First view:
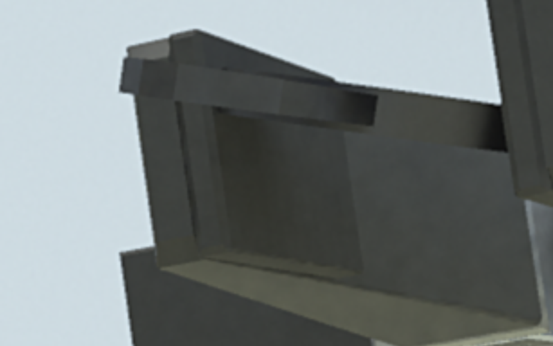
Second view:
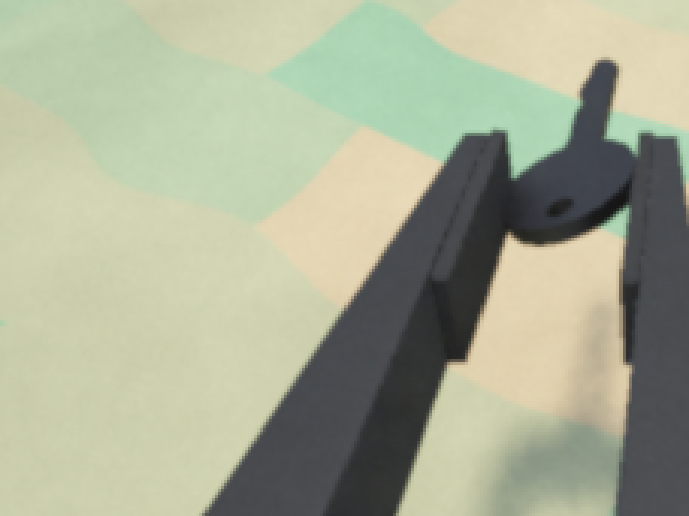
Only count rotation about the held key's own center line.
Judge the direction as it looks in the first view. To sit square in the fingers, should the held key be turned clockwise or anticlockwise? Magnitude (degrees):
19° anticlockwise
